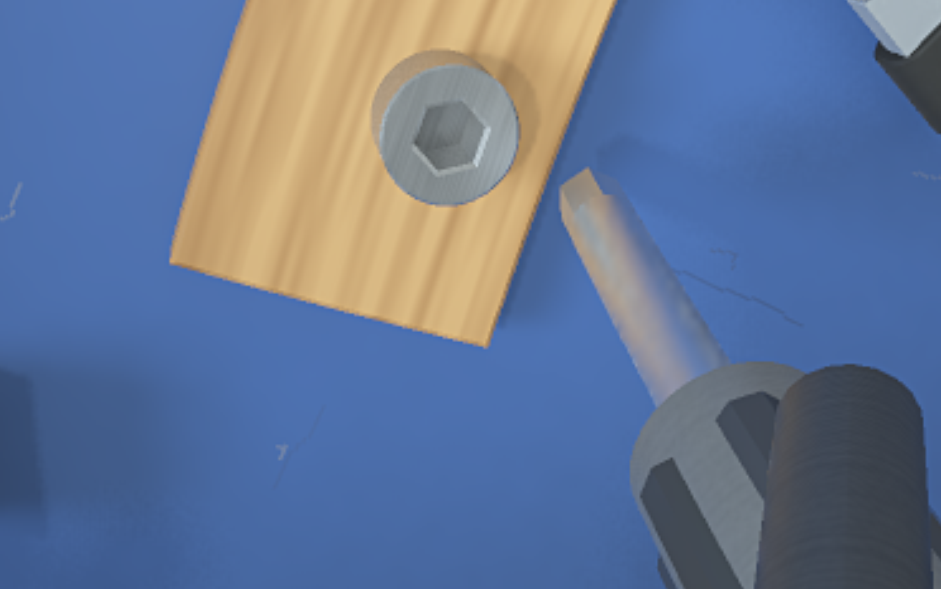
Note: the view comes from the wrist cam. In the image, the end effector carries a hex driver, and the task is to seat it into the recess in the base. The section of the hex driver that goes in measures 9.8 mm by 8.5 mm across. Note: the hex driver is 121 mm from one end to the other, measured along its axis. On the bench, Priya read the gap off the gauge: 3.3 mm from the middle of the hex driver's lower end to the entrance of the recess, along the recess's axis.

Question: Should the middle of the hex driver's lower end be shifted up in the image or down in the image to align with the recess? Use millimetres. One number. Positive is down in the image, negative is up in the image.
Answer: -11.3
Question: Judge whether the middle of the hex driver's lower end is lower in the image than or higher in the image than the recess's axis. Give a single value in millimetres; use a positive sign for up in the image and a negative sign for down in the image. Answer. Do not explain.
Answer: -11.3
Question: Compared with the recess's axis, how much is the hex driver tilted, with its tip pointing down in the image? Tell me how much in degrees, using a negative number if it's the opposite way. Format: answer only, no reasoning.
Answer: -8
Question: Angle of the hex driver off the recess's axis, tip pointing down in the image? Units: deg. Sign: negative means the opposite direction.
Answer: -8
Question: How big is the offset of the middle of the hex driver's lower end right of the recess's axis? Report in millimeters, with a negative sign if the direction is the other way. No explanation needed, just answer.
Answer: +18.5
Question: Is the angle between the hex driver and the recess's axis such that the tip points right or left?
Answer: right
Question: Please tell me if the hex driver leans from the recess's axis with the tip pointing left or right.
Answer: right
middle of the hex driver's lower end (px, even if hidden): (587, 196)
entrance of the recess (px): (450, 137)
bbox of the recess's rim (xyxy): [416, 102, 484, 170]
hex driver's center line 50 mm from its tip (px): (692, 381)
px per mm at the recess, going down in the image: 6.9
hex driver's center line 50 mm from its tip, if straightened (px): (713, 323)
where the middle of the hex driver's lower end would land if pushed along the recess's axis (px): (581, 190)
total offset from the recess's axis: 21.7 mm
